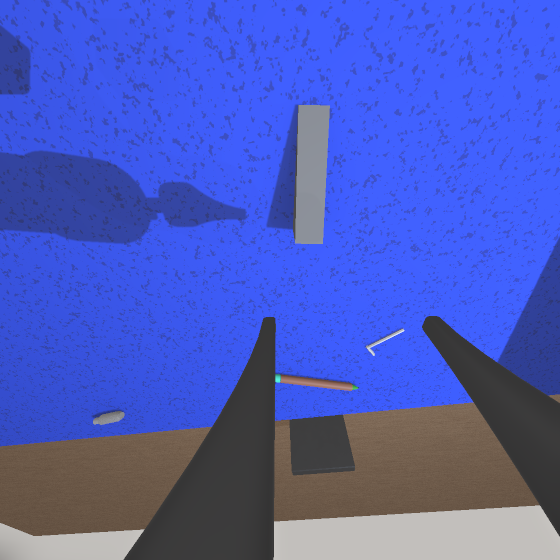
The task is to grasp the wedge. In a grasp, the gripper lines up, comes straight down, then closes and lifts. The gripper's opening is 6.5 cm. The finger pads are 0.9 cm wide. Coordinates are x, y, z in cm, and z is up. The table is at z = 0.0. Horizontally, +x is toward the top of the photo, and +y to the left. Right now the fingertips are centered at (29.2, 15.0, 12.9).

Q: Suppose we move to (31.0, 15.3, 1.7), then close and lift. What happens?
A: It's held firmly, and lifts cleanly.
